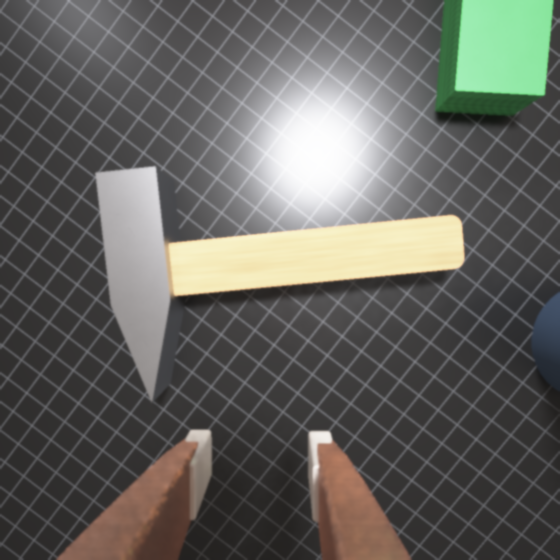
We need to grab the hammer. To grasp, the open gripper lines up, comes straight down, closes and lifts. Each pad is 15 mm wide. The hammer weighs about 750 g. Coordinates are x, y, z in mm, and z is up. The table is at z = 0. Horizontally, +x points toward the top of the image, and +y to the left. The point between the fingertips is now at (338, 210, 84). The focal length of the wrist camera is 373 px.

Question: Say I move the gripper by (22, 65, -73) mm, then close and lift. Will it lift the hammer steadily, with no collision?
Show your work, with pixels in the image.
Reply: Open fingertips: (122, 349) and (185, 350)
Their height above the table: 12 mm
Way in: clear.
The fingers overlap it by 19 mm from their tips.
Width at the pads: 18 mm
Once gripped, the pads press on it about 15° from head-on.
Weight: about 750 g
Center of mass: (160, 263), 48 mm horizontally from the middle of where it's gripped
That's more twist than the pads can resist.
Answer: No.
